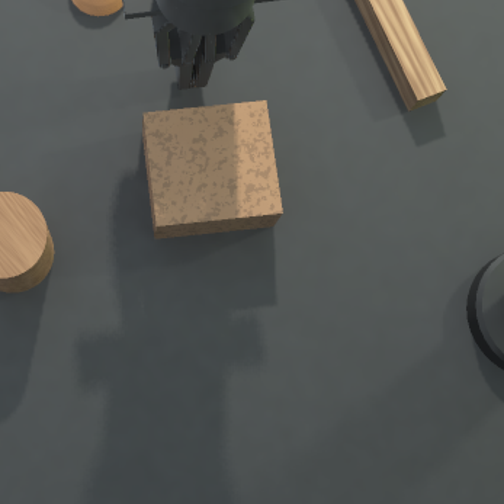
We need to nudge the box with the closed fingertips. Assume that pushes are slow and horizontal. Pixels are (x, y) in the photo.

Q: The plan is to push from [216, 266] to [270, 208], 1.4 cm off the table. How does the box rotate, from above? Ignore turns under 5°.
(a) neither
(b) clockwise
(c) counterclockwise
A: c
